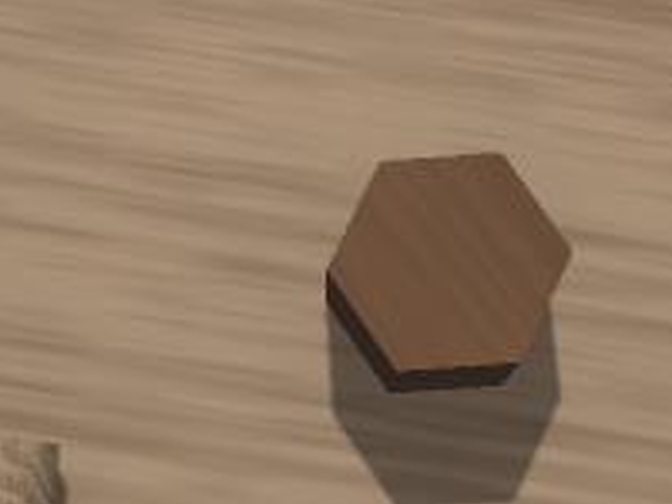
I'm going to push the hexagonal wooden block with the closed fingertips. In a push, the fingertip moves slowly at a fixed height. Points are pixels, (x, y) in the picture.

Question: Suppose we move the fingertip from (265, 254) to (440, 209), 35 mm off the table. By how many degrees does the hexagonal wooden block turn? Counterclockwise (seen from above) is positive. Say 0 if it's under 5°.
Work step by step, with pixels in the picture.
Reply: In the picture, it goes mostly right.
The center of mass is at (442, 278). Projected to the push's height, it's at (447, 266).
The push's line passes above the center of mass.
Pushing right, above the center of mass, turns it clockwise.
Answer: -24
